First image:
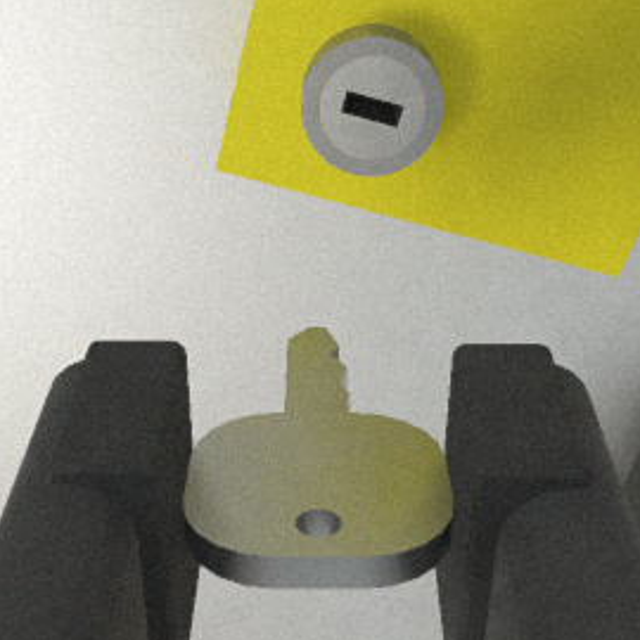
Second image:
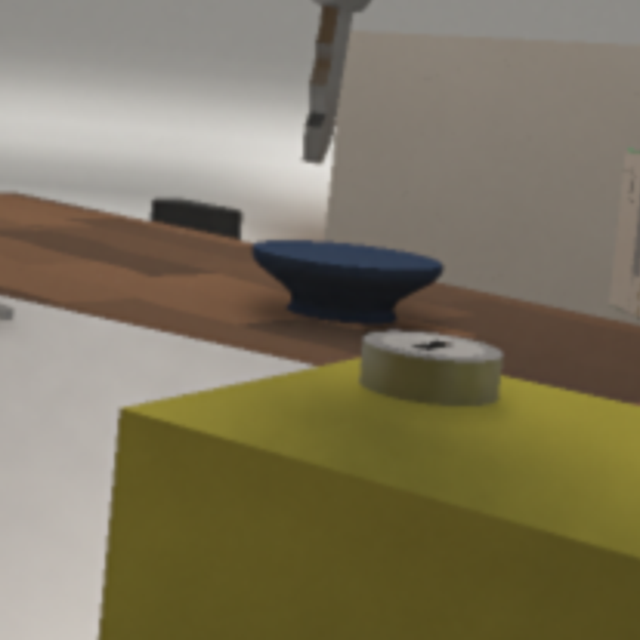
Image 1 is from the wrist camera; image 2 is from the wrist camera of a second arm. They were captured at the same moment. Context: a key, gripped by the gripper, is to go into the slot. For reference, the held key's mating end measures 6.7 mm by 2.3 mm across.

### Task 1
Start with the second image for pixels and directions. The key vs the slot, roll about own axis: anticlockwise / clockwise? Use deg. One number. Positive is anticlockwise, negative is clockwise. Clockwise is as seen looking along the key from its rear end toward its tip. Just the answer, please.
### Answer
15
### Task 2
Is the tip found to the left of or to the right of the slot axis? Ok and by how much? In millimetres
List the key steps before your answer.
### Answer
Tip at [312, 162], slot at [432, 345]
Gap along the axis ≈ 20.2 mm
Pushed straight in, it lands at [297, 315]
Its miss has a component of 137.6 px to the left
Scale that way ≈ 7.93 px/mm
Offset = 137.6 / 7.93 = 17.4 mm
So: 17.4 mm left
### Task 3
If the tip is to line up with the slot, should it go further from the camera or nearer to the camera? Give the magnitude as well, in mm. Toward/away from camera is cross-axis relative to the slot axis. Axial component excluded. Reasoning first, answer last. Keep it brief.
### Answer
The second image: tip at [312, 162], slot at [432, 345]
The first image: tip at [317, 336], slot at [372, 109]
Let g be the gap along the axis, d the offset away from the second image's camera, and s the offset to the right in the second image
s ≈ -17.4 mm
In the second image it looks 21.7 mm out along the axis: 0.98 g + 0.18 d + 0.01 s = 21.7
In the first image it looks -8.7 mm across the axis (right is positive): -0.99 d - 0.14 s = -8.7
Solving: g = 20.3 mm, d = 11.2 mm
So: 11.2 mm nearer
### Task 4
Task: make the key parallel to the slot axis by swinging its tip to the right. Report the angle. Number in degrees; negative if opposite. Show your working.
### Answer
Tip at [312, 162]
20 mm back along its center line: [337, 11]
If it were straight, that would be at [327, 10]
The difference has a component of 10.0 px to the right
At about 7.71 px/mm, that's 10.0 / 7.71 = 1.3 mm
Its rear end leans asin(1.3 / 20) = 4° that way, so its tip points to the left
So: 4
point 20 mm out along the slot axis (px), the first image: [378, 172]
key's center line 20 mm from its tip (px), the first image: [317, 424]
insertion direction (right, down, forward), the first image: [0.01, -0.57, 0.82]
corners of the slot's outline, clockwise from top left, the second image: [408, 346], [436, 340], [456, 344], [428, 350]
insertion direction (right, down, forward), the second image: [-0.10, 0.99, 0.04]
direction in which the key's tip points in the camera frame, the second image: [-0.16, 0.98, 0.08]
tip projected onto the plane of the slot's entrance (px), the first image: [318, 258]
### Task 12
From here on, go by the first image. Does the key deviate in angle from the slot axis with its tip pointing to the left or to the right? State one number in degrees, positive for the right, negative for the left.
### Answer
-1
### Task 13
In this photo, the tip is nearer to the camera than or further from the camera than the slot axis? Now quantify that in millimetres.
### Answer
19.4 mm further
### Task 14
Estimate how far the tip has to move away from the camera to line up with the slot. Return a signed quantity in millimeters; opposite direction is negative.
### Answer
-19.4
